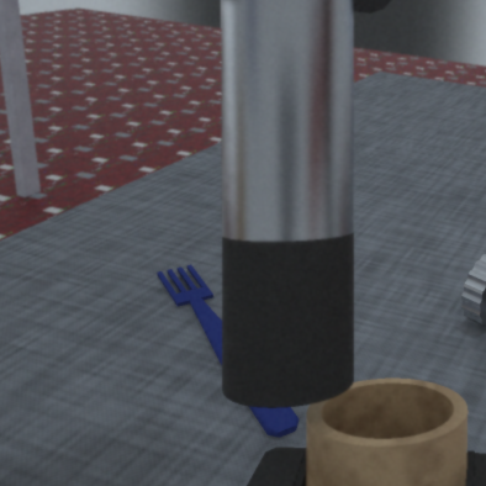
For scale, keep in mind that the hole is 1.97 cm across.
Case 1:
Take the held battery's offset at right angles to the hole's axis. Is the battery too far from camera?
No
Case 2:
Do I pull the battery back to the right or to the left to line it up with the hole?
right
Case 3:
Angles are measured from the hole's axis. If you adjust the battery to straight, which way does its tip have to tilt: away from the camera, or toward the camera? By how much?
Away from the camera, 3 degrees
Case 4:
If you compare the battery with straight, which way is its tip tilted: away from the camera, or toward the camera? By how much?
Toward the camera, 3 degrees
